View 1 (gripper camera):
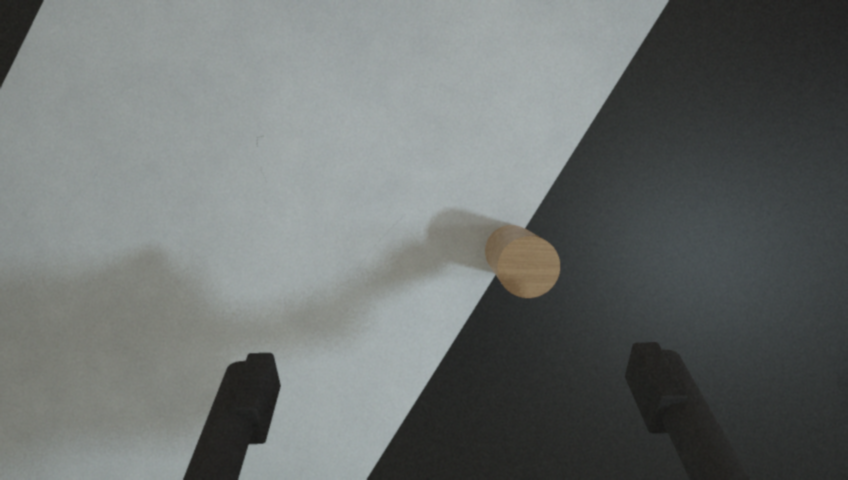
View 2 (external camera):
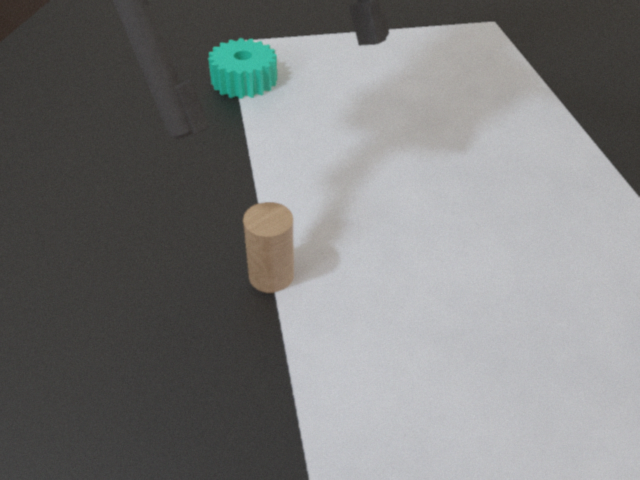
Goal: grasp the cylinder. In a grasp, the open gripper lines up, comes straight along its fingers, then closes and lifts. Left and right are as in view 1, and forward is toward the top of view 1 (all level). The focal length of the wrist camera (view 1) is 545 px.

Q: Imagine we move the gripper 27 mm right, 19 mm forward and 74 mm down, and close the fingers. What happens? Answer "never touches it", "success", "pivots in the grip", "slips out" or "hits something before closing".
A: success

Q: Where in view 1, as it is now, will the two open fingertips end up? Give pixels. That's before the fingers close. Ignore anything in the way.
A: [385, 262] and [628, 256]

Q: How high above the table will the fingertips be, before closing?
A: 23 mm

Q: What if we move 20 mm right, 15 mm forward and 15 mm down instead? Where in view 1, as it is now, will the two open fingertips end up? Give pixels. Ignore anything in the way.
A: [350, 306] and [673, 298]

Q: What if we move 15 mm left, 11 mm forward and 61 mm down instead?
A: [278, 288] and [535, 281]
